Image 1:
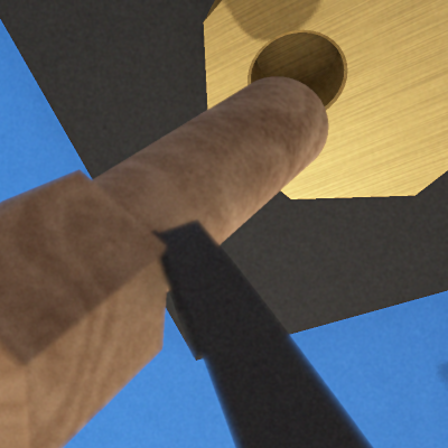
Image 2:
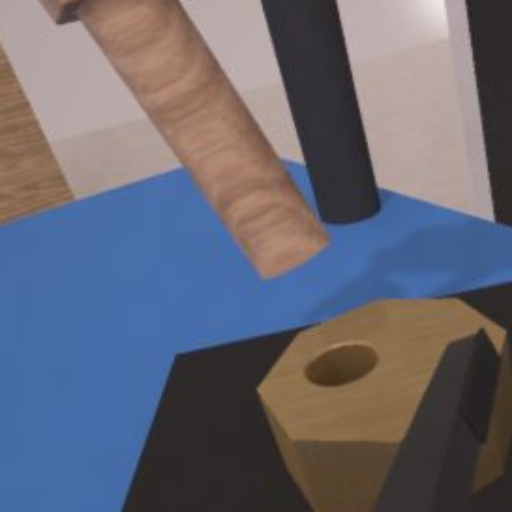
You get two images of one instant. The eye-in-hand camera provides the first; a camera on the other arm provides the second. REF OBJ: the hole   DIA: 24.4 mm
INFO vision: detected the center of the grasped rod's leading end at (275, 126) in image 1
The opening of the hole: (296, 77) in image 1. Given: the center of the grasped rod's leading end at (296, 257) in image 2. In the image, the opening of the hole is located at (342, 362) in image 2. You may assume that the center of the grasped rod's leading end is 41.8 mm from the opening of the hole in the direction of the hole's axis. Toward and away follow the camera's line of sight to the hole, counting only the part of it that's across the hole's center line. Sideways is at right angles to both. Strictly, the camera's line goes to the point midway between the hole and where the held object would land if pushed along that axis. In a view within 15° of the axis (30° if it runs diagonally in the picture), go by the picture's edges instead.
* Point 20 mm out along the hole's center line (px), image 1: (296, 97)
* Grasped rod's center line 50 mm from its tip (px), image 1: (176, 200)
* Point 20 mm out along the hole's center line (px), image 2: (327, 314)
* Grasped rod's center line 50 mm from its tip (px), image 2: (198, 111)
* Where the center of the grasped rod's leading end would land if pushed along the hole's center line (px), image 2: (329, 363)
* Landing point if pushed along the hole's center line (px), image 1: (279, 80)

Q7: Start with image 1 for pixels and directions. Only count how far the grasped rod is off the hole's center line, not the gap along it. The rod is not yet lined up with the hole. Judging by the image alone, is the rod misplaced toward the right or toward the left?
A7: Toward the left

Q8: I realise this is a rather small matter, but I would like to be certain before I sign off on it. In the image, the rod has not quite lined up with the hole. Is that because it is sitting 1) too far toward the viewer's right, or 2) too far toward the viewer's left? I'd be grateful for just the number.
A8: 2

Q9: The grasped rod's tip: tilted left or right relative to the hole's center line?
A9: Right

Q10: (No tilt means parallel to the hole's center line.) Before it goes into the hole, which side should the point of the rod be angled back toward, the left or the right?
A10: It should be angled back toward the left.

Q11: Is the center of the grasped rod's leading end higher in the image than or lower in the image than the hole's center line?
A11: Lower

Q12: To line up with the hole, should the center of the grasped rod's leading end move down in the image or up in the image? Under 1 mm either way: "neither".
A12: Up
